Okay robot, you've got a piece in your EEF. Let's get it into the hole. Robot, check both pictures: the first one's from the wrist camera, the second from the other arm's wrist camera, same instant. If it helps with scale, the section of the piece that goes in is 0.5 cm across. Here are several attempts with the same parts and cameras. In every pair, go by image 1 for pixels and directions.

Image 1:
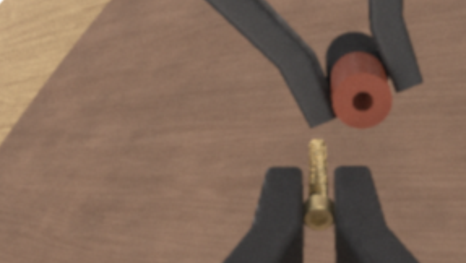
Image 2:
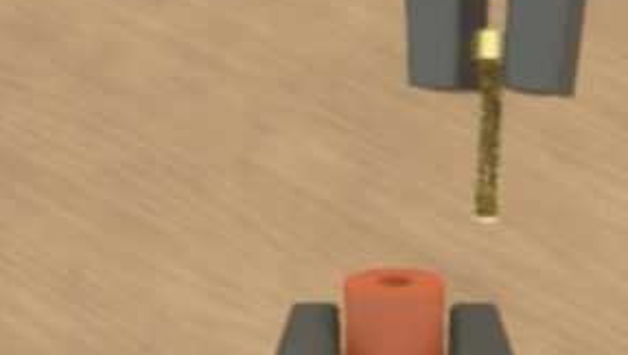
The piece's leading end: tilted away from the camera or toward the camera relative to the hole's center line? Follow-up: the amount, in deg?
5.6° toward
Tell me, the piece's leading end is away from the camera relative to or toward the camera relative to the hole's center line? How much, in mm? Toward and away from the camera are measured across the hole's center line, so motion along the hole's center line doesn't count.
7.8 mm away
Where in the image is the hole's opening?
(362, 101)
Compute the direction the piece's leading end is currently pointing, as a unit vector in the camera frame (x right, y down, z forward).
[-0.02, -0.51, 0.86]

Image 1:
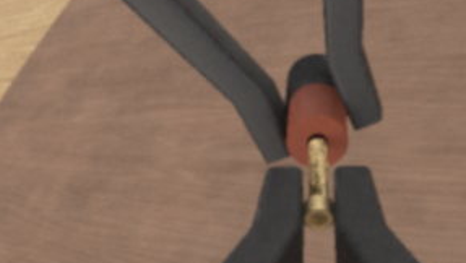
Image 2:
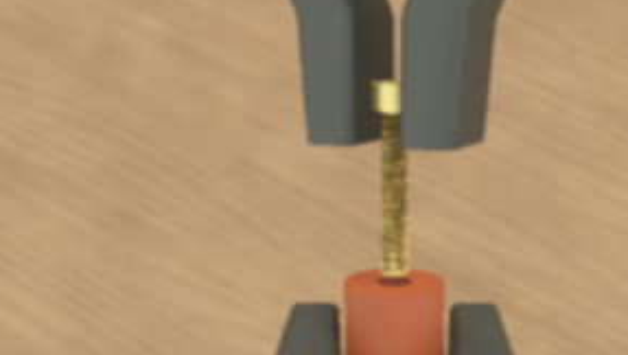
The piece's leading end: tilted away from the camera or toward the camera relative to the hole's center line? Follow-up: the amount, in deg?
0.0°
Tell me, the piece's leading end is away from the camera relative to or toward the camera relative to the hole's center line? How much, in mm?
0.0 mm
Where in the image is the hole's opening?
(317, 142)
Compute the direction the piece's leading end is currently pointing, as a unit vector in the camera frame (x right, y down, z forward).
[-0.02, -0.51, 0.86]

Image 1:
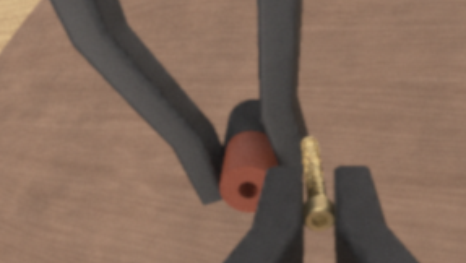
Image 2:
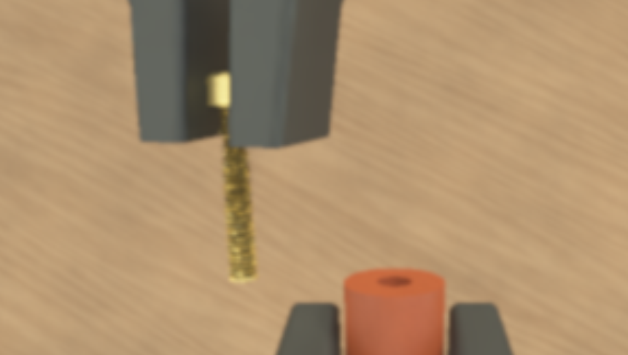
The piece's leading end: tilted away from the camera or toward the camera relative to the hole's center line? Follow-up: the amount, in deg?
1.8° toward
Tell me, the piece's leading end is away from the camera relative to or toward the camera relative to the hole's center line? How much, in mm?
20.4 mm toward
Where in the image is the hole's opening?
(248, 190)
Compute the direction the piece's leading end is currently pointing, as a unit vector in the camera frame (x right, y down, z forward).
[-0.09, -0.54, 0.83]

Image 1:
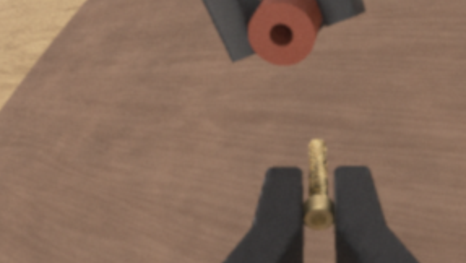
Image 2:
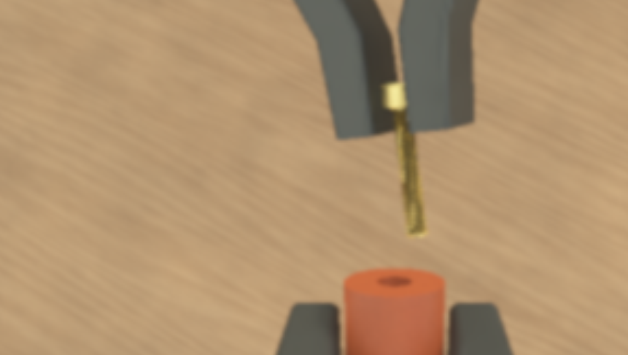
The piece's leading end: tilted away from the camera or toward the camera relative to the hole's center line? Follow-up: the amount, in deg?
2.8° away
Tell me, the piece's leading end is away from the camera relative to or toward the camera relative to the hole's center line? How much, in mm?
29.4 mm away
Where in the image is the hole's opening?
(281, 35)
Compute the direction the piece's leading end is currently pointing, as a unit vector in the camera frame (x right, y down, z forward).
[-0.02, -0.51, 0.86]

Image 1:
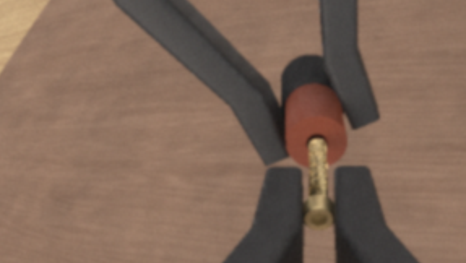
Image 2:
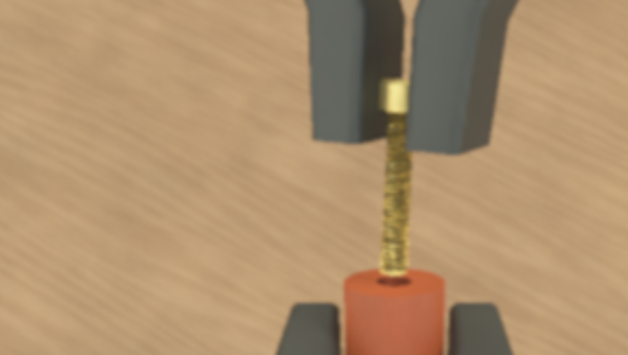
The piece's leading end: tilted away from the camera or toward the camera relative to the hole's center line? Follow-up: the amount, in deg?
0.3° away
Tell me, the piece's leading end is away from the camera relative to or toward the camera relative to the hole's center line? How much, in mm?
0.3 mm toward
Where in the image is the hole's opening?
(317, 143)
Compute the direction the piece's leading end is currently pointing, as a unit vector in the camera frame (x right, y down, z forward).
[-0.02, -0.51, 0.86]

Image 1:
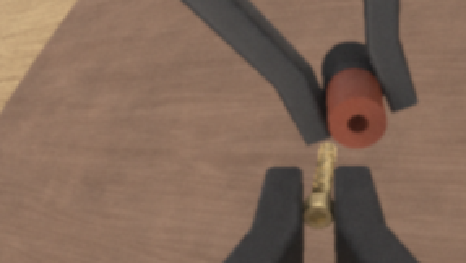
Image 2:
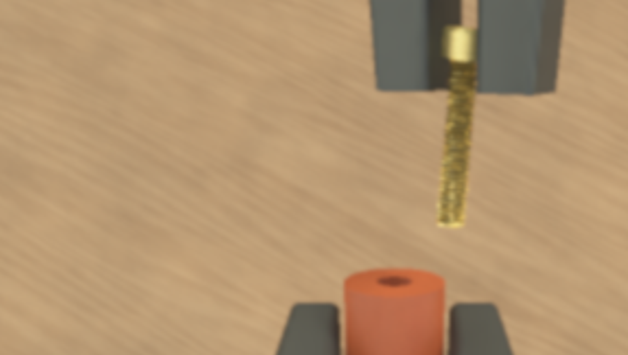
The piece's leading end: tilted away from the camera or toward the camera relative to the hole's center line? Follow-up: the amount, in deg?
4.0° away
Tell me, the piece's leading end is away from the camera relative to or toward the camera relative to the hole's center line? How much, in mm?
1.4 mm away
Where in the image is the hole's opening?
(358, 123)
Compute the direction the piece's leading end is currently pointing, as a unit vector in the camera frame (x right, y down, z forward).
[0.08, -0.46, 0.88]
